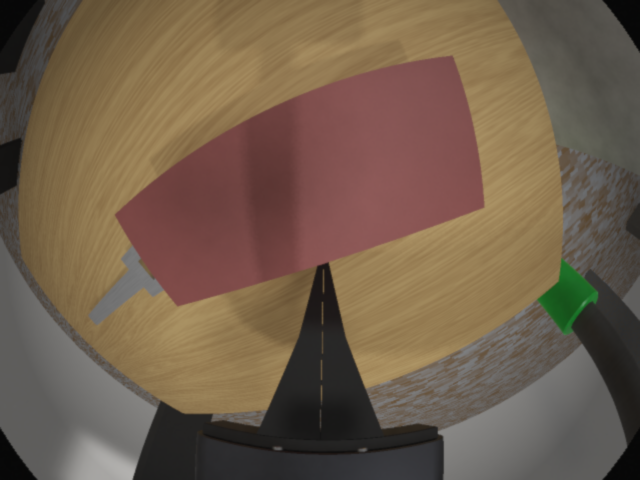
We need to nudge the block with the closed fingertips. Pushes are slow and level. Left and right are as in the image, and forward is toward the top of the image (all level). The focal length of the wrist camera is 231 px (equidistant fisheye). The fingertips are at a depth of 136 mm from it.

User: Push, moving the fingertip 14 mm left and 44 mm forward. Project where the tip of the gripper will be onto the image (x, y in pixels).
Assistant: [296, 190]

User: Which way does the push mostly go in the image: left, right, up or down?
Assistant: up

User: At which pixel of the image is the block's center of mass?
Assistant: [284, 184]

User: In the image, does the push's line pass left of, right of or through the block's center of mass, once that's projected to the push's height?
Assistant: Through it

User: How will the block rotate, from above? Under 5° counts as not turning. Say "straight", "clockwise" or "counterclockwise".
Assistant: straight

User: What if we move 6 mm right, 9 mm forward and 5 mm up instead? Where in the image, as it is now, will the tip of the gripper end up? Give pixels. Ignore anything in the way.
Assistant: [335, 254]
